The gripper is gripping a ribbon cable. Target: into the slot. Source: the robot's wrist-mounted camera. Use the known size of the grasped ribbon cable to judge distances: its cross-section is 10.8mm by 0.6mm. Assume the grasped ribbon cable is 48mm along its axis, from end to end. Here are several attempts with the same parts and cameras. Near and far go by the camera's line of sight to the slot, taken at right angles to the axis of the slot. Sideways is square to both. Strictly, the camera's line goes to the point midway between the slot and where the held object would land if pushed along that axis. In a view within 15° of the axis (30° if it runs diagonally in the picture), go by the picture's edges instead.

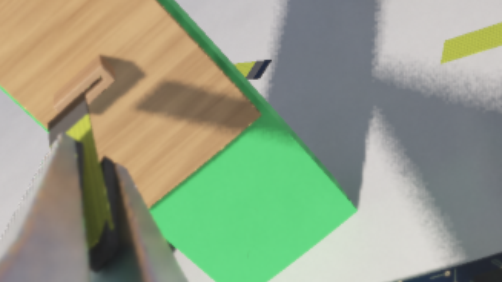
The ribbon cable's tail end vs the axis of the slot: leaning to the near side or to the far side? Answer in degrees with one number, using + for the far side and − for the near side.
3
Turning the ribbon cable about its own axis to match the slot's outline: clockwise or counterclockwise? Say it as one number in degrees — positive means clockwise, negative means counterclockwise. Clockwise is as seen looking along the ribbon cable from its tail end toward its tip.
0
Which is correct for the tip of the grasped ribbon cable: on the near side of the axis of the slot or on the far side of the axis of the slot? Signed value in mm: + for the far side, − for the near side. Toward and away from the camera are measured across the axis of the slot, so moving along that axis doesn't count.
-2
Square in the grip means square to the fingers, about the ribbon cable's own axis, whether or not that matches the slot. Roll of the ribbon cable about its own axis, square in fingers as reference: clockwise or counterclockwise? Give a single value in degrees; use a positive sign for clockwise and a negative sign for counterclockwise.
14

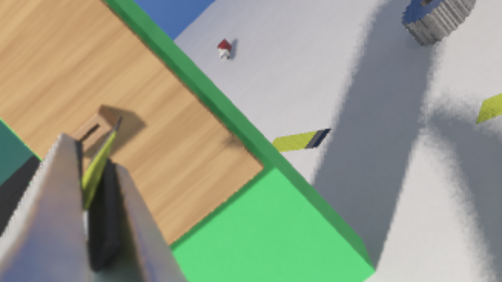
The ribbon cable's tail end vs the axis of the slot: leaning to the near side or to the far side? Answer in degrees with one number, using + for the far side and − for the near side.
-1
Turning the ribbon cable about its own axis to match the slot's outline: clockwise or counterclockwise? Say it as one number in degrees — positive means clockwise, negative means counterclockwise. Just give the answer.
12
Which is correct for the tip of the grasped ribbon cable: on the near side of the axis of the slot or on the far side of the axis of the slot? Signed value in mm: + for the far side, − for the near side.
-10
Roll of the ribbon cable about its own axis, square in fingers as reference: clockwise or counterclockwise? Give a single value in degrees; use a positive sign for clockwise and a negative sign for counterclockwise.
0

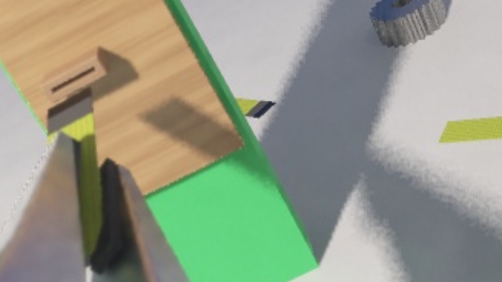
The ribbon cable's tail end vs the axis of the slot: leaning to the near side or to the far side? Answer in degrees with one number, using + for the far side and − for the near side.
8
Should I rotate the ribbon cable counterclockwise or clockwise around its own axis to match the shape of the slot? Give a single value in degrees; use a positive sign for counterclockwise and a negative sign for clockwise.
-1
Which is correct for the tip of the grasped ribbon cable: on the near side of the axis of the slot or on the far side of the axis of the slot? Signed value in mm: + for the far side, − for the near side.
0
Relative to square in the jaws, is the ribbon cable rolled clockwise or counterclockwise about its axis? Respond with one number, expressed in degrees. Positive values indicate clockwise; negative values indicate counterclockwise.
26

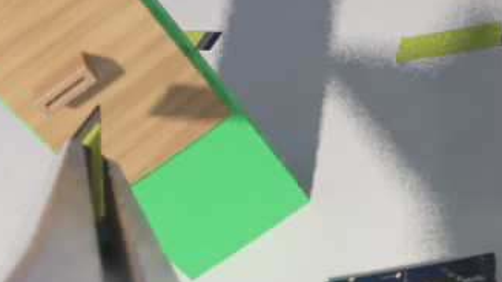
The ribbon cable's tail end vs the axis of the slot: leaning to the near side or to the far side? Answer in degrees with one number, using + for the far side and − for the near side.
-11
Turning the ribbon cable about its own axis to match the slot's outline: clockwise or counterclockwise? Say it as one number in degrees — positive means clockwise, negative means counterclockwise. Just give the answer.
16
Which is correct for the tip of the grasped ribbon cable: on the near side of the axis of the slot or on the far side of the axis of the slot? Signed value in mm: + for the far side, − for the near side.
1
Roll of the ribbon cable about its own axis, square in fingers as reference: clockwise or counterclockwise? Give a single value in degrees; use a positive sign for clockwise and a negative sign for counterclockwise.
4

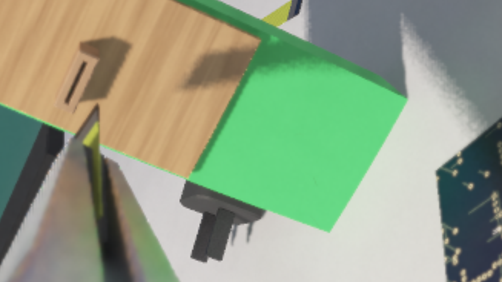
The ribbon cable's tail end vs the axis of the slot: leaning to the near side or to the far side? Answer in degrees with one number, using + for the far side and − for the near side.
0
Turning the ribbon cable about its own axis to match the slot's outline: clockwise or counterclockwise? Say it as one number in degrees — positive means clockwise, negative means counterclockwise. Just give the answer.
-8
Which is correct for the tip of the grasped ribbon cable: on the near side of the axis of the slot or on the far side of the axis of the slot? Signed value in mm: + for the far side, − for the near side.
4
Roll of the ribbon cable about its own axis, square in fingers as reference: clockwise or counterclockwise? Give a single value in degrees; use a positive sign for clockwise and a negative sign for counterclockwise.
0

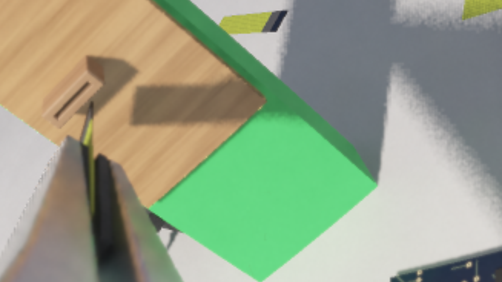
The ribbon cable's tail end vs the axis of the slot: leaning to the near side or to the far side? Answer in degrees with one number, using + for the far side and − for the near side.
-9
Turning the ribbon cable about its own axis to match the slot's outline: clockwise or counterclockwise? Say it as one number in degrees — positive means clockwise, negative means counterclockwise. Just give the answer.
26
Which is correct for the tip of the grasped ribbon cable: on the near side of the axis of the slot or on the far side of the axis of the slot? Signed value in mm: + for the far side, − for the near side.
4
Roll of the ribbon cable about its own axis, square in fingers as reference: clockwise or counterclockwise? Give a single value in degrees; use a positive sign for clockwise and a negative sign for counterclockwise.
-17

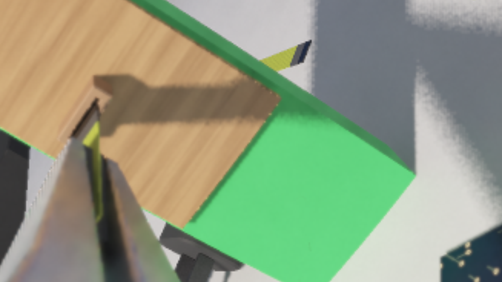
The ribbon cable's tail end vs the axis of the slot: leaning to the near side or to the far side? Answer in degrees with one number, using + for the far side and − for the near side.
0
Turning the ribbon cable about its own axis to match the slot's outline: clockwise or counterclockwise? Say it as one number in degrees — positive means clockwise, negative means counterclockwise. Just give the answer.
0
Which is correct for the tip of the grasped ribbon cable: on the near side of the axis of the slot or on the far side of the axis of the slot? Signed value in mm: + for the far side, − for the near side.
0
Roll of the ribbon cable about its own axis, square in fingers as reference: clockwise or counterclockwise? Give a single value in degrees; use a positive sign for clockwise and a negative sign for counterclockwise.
0

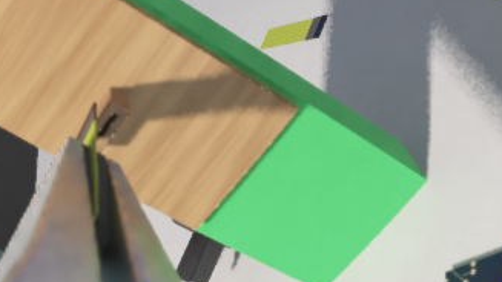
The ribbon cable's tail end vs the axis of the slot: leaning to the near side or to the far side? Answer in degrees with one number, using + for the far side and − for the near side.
-7
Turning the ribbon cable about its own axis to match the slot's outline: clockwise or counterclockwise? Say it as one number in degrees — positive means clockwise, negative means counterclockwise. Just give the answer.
9
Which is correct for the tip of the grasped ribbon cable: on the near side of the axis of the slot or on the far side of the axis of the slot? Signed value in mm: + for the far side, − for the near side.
-3
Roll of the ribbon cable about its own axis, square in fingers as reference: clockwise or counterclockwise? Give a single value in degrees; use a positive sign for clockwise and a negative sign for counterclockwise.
-9
